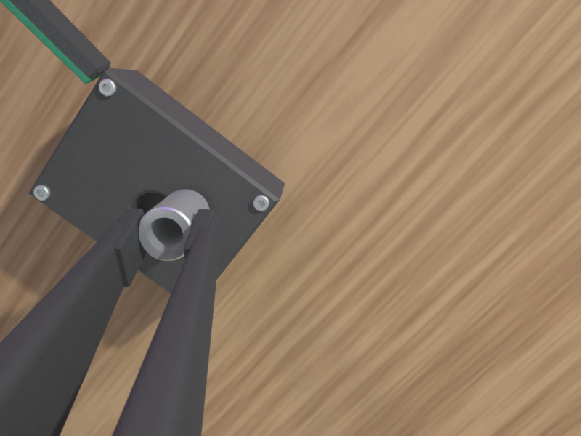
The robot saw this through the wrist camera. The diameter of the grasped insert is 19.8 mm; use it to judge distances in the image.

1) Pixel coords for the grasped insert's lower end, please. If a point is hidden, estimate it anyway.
(186, 212)
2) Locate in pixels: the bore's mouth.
(152, 216)
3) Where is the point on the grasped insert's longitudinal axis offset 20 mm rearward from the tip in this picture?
(173, 226)
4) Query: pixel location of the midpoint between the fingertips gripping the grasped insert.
(173, 227)
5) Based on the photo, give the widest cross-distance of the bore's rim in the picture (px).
49
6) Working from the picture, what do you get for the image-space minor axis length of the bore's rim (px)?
44
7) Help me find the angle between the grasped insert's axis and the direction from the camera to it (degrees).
20
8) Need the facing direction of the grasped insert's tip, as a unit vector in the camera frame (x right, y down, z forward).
[0.03, -0.25, 0.97]
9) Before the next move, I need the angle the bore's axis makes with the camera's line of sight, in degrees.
25
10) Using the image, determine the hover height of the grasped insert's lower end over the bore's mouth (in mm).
3.5
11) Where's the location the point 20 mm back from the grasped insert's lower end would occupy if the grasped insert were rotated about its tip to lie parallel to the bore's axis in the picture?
(171, 226)
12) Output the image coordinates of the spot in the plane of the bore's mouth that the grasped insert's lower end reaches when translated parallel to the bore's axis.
(188, 210)
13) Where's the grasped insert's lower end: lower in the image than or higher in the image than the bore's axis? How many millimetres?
2.9 mm higher
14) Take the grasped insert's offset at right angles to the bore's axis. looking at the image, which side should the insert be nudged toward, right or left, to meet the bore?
left
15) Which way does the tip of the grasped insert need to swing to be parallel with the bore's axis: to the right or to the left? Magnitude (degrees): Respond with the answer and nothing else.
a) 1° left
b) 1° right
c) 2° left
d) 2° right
d
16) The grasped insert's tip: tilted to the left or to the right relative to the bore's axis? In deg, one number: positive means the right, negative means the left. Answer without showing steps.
-2
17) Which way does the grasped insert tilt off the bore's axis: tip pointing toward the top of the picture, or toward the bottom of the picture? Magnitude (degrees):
1° down
